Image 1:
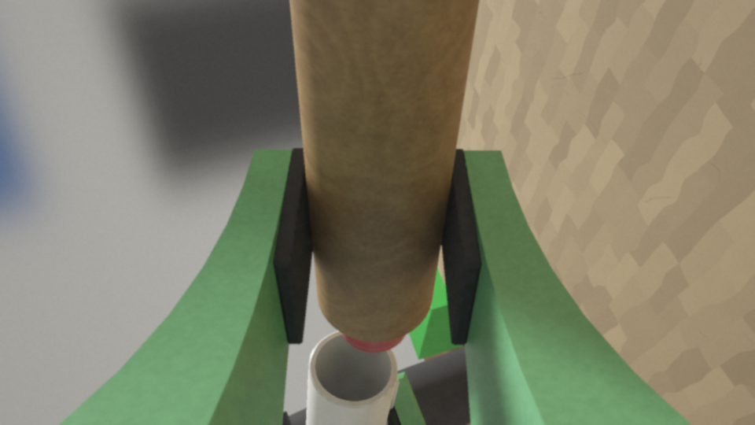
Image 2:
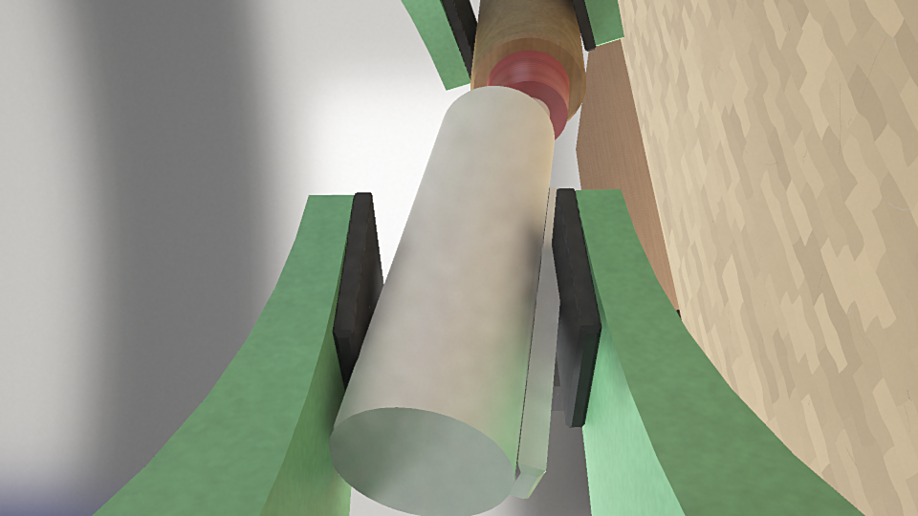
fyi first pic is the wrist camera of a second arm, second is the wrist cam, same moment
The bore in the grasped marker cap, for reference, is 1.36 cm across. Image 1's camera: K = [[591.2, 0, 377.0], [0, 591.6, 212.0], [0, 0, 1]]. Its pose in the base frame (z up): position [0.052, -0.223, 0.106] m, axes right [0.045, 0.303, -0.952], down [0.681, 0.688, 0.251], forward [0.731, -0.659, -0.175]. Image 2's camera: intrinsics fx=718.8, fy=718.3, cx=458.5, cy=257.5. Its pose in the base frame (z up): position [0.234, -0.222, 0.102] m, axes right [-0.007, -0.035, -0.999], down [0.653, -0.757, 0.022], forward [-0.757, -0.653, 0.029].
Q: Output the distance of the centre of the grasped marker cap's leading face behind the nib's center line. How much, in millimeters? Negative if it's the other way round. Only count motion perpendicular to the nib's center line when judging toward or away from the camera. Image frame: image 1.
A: -3.4
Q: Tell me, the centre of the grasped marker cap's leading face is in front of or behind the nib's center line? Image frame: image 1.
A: in front
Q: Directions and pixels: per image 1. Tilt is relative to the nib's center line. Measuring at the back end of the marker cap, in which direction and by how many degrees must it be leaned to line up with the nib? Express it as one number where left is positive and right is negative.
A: -5°
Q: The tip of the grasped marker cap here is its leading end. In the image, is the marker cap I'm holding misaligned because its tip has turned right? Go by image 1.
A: Yes
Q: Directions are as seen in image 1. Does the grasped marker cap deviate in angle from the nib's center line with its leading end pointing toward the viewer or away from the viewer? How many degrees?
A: away, 3°
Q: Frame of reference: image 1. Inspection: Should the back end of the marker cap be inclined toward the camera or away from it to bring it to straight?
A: The back end should be inclined 3° away from the camera.
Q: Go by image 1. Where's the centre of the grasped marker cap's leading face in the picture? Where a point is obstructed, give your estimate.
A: [353, 365]
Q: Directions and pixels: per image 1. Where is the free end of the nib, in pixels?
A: [373, 338]
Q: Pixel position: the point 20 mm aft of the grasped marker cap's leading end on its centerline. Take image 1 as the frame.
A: [346, 418]
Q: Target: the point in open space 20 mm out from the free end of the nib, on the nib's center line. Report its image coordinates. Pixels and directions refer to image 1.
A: [371, 390]
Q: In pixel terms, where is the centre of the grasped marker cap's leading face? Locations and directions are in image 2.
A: [497, 137]
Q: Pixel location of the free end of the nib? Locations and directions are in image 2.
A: [528, 137]
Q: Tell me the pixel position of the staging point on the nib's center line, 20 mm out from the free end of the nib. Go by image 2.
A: [528, 225]
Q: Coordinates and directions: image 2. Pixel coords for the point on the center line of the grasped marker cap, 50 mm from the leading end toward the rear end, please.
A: [427, 435]
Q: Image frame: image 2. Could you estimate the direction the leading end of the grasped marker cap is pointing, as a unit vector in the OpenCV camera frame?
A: [0.16, -0.65, 0.75]
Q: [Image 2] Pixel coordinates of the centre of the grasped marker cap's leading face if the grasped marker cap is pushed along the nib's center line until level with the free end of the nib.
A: [497, 123]
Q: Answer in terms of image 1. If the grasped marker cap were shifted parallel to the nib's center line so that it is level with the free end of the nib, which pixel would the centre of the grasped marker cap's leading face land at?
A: [353, 355]
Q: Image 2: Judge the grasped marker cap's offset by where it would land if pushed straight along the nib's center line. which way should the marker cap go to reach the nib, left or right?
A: right
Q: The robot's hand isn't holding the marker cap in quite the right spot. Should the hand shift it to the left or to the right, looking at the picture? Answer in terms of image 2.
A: It should shift it to the right.
